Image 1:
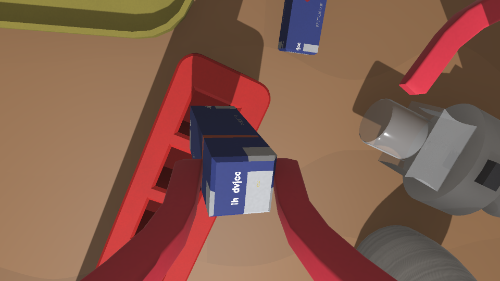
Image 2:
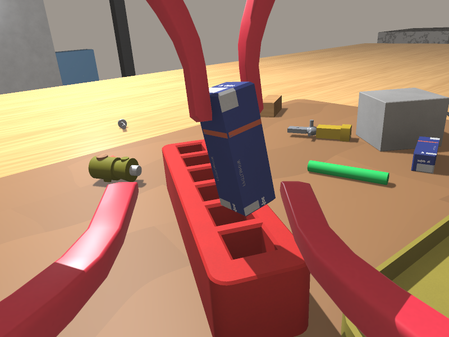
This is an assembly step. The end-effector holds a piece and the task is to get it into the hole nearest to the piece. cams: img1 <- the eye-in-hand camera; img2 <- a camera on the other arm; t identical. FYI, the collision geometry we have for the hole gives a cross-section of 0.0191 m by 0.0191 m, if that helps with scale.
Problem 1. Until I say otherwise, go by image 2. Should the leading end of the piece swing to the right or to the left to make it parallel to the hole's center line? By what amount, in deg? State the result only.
left, 9°
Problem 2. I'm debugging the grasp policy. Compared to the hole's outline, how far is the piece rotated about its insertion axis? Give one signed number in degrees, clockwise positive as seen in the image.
-21°
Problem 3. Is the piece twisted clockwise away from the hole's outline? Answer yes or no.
No
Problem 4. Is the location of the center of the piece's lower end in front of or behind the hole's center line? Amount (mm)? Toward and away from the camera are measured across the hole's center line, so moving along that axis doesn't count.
in front, 1.8 mm
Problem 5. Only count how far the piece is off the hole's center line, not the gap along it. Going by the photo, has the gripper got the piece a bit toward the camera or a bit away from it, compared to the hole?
A bit toward the camera, 1.8 mm.
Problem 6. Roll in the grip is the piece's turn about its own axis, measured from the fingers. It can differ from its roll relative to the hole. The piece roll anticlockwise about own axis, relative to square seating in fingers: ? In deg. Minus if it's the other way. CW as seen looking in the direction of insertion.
-4
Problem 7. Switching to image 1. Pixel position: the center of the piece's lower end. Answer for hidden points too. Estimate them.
x=211, y=126
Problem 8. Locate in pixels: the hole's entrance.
x=207, y=120
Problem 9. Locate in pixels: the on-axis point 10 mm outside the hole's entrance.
x=208, y=125
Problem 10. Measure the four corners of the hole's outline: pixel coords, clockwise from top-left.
x=195, y=90, x=237, y=109, x=219, y=149, x=177, y=132
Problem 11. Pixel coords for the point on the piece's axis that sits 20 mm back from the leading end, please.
x=221, y=146
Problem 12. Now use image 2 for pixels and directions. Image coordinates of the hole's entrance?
x=248, y=239
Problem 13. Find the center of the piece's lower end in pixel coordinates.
x=248, y=203
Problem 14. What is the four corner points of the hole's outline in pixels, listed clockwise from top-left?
x=220, y=232, x=261, y=224, x=278, y=247, x=233, y=257
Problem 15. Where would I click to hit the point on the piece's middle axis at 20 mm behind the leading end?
x=238, y=157
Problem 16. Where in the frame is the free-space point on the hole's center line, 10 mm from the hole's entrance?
x=247, y=219
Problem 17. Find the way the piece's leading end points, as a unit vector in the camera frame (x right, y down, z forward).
[0.22, 0.90, 0.37]
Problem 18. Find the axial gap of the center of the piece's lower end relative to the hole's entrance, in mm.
18.2 mm
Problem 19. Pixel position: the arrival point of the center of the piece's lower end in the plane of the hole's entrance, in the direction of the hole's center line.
x=249, y=242
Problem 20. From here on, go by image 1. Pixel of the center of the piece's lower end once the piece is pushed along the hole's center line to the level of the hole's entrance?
x=209, y=116
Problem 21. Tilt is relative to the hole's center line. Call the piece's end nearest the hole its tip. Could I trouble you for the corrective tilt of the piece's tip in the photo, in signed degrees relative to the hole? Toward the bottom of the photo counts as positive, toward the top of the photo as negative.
+6°
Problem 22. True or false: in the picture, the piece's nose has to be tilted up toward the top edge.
False
